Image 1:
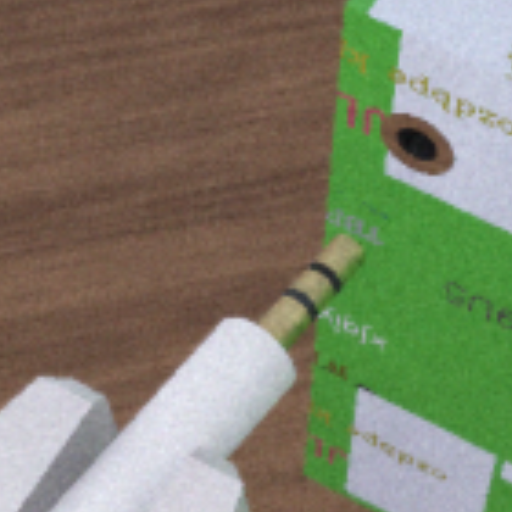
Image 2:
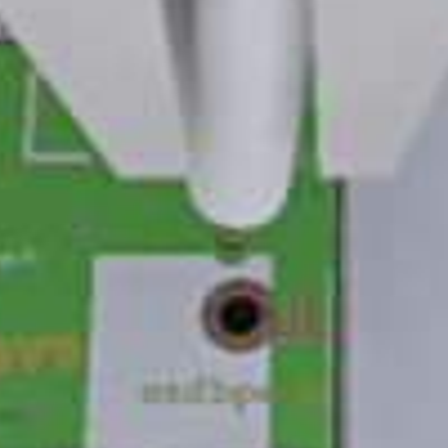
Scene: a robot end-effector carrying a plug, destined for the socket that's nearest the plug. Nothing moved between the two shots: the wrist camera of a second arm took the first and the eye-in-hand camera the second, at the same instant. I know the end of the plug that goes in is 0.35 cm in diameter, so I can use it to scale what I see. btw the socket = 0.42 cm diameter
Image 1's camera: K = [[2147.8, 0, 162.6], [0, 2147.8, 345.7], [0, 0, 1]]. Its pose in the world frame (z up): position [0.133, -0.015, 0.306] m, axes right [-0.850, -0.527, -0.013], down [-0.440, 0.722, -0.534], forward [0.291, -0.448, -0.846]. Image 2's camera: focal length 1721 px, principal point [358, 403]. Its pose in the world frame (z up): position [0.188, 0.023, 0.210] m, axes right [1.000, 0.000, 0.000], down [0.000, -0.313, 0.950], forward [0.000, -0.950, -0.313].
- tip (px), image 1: [353, 245]
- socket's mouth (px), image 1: [417, 144]
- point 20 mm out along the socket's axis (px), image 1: [306, 302]
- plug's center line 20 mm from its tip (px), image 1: [215, 399]
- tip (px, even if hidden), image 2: [230, 250]
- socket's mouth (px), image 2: [240, 315]
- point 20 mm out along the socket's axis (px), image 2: [224, 228]
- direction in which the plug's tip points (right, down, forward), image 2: [-0.11, 0.31, 0.94]
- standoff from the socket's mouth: 11.7 mm
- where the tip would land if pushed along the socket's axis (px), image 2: [239, 300]
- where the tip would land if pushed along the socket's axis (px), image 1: [416, 155]
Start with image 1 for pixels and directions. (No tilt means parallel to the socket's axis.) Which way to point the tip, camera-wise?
Away from the camera.
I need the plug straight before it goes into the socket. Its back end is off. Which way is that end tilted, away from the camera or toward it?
Away from the camera.
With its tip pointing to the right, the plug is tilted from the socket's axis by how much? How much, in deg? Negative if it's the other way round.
6
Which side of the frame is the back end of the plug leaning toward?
Left
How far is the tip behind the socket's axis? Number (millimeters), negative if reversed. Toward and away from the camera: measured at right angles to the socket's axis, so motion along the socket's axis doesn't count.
1.5
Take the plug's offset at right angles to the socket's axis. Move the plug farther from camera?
No
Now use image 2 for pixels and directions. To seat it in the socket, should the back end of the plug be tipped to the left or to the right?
left
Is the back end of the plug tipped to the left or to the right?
right
